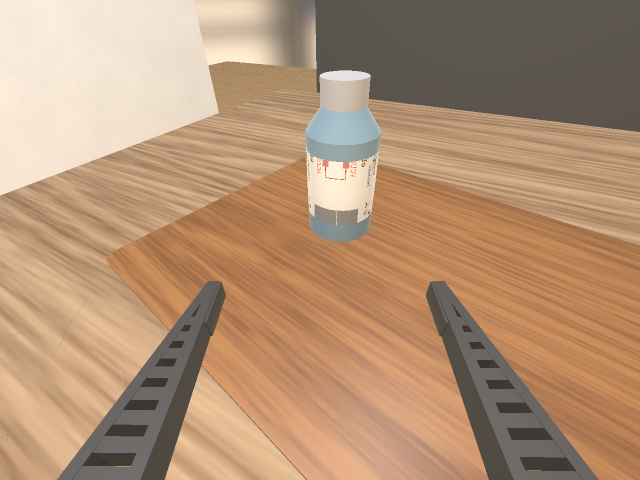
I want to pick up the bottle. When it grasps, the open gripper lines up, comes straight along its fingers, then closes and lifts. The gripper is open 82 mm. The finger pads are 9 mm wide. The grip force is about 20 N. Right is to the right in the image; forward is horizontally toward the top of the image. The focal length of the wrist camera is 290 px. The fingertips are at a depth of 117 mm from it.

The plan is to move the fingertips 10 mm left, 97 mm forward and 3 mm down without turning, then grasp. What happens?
A finger hits the bottle on the way in.
